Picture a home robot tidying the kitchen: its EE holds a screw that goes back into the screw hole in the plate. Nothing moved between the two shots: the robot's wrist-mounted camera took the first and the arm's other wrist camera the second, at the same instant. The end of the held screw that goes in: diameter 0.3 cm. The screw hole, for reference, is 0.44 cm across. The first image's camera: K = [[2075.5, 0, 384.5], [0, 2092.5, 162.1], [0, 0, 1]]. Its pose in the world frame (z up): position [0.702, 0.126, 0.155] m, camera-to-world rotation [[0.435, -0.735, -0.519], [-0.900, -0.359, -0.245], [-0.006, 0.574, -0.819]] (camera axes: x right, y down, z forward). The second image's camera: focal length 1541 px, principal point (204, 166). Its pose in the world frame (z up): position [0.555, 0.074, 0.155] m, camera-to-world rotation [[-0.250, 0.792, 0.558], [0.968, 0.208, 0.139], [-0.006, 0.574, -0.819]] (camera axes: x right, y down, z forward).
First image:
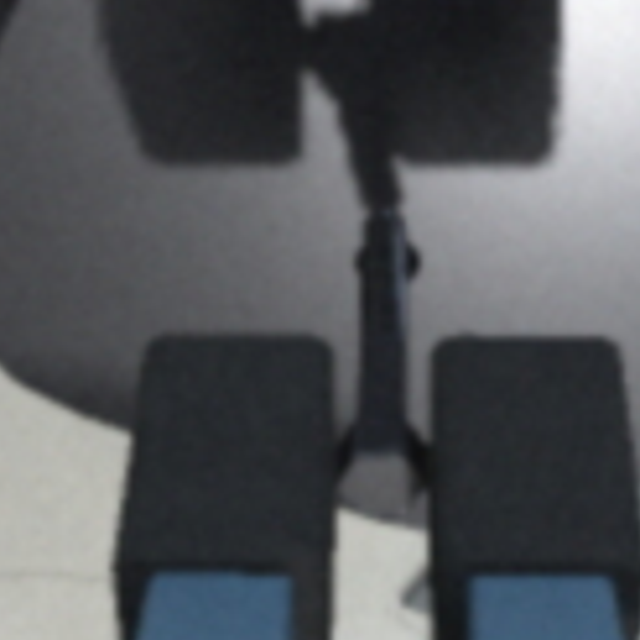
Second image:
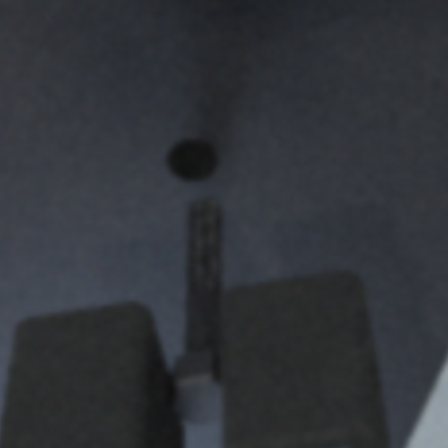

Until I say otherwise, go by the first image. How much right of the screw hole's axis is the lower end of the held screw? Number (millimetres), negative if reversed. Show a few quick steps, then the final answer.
Tip at (384, 226), screw hole at (387, 262)
Gap along the axis ≈ 1.8 mm
Pushed straight in, it lands at (384, 209)
Its miss has a component of 3.5 px left
Scale that way ≈ 15.53 px/mm
Offset = 3.5 / 15.53 = 0.2 mm
=> -0.2

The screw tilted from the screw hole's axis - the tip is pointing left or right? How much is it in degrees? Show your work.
Tip at (384, 226)
20 mm back along its center line: (382, 445)
If it were straight, that would be at (382, 445)
The difference has a component of 0.0 px left
At about 18.11 px/mm, that's 0.0 / 18.11 = 0.0 mm
Its rear end leans asin(0.0 / 20) = 0° that way
=> 0°

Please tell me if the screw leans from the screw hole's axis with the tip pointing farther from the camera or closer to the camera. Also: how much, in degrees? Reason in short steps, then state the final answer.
If it were straight, the screw would be seen about 37° from end-on
It's seen about 37° from end-on
Its rear end leans 37 - 37 = 0°
=> 0°

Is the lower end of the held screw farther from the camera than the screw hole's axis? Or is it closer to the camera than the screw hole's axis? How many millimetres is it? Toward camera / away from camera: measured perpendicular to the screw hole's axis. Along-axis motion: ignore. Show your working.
The first image: tip at (384, 226), screw hole at (387, 262)
The second image: tip at (204, 211), screw hole at (192, 160)
Let g be the gap along the axis, d the offset away from the first image's camera, and s the offset to the right in the first image
s ≈ -0.2 mm
In the first image it looks -2.2 mm out along the axis: 0.61 g + 0.79 d = -2.2
In the second image it looks 4.3 mm out along the axis: 0.57 g - 0.8 d + 0.17 s = 4.3
Solving: g = 1.8 mm, d = -4.2 mm
=> closer, 4.2 mm

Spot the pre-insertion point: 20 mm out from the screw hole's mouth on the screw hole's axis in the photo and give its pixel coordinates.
(385, 478)

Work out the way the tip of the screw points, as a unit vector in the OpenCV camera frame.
[0.01, -0.57, 0.82]

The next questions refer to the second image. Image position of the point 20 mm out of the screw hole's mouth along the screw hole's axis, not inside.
(189, 315)

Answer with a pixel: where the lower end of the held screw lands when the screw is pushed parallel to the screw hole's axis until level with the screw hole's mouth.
(204, 199)

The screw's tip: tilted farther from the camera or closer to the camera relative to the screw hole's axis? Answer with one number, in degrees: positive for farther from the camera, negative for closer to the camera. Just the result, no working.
0

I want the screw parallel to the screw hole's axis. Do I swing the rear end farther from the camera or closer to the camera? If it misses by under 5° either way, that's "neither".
neither
